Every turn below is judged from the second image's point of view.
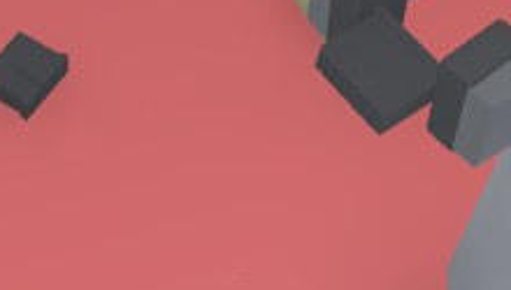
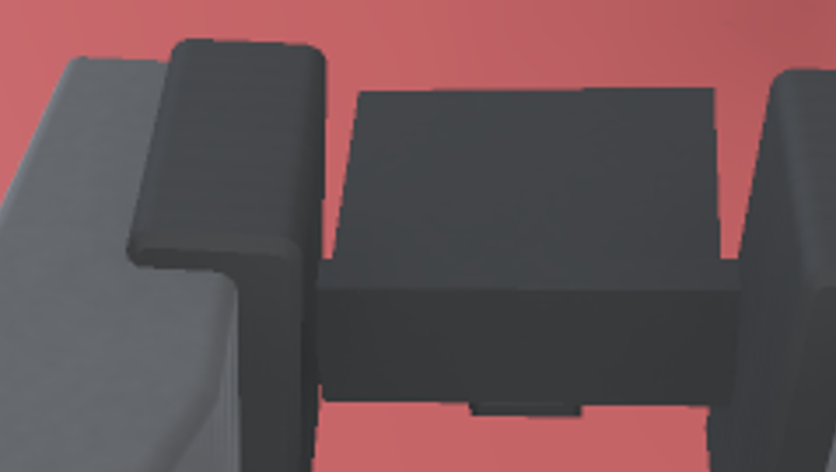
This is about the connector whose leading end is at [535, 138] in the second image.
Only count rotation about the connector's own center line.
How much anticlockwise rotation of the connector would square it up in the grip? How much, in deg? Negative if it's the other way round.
-6
